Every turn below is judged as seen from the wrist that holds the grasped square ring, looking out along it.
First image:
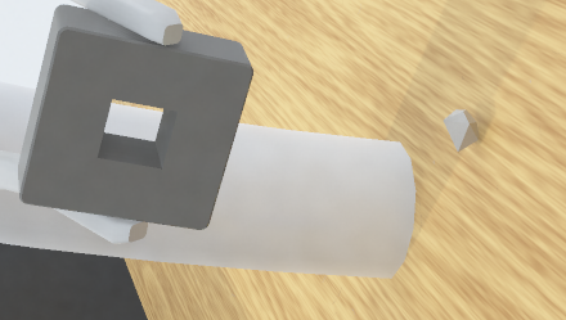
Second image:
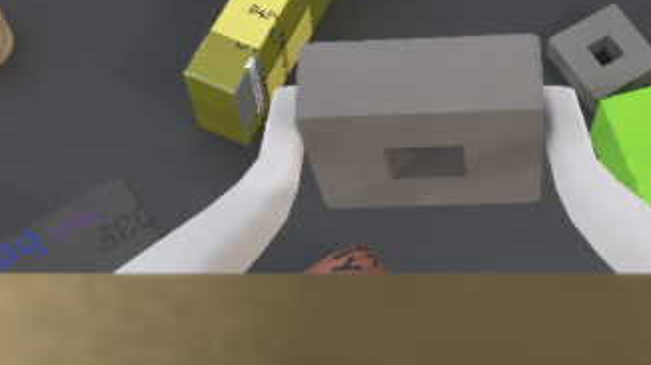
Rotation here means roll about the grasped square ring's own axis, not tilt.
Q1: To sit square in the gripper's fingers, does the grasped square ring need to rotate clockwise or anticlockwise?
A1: Clockwise
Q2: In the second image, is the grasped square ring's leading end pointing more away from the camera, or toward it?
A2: Away
